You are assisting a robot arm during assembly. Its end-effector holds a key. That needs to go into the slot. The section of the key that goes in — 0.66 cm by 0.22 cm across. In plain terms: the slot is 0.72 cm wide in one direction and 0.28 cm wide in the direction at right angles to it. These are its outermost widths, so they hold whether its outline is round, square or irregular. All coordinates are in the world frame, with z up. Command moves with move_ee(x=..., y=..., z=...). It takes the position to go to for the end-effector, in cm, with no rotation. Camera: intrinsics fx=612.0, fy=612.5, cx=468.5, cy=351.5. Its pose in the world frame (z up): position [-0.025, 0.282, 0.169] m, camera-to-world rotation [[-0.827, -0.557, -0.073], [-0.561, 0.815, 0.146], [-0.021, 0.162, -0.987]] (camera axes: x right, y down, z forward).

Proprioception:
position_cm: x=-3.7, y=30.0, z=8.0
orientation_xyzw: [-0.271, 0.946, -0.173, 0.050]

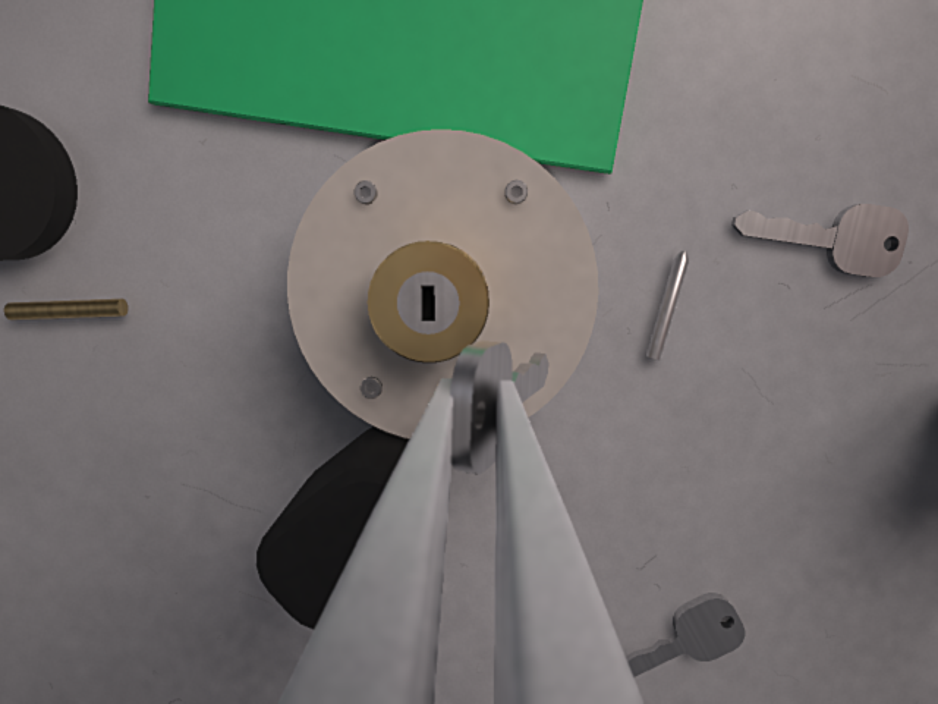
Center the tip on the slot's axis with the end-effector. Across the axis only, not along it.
move_ee(x=-1.1, y=30.3, z=8.0)
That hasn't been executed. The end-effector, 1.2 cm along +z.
move_ee(x=-3.7, y=30.0, z=9.2)
